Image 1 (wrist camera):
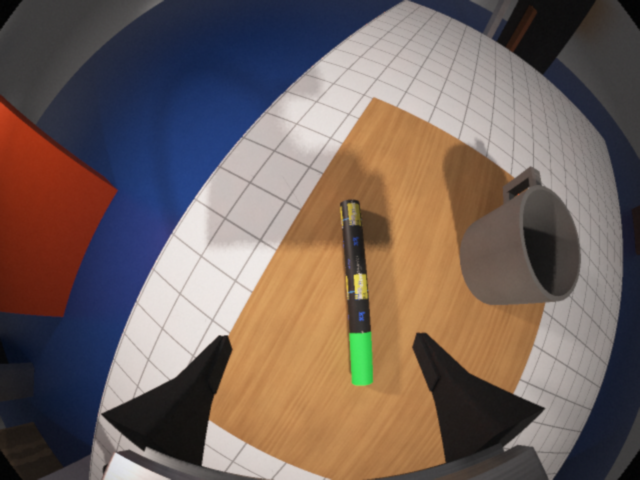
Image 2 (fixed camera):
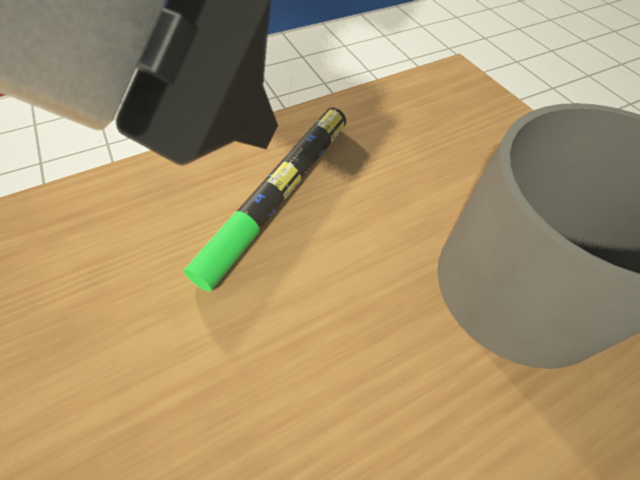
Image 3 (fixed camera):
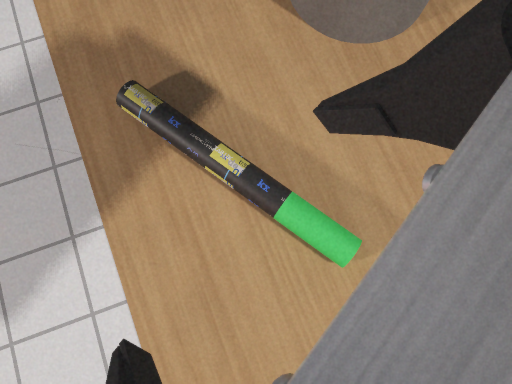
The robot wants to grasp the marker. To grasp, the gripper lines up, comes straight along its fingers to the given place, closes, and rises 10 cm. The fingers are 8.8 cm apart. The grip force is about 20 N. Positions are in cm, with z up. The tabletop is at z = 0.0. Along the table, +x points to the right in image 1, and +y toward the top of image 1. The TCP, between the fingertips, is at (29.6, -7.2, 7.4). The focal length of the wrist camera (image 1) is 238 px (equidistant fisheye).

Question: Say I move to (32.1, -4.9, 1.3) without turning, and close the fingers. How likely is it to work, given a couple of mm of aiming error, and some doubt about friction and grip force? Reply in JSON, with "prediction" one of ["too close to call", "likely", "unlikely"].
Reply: {"prediction": "too close to call"}

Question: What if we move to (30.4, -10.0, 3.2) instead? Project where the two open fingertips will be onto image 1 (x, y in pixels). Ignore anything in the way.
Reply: (267, 373) and (401, 369)

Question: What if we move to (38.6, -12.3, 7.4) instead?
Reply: (411, 430) and (529, 390)

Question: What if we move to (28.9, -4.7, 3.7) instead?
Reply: (242, 292) and (381, 291)

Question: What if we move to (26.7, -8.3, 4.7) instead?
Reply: (203, 346) and (348, 353)

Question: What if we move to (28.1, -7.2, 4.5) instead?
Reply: (225, 332) and (372, 334)

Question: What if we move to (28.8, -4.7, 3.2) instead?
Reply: (244, 292) and (379, 291)

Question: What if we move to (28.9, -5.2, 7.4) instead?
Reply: (219, 301) and (401, 300)
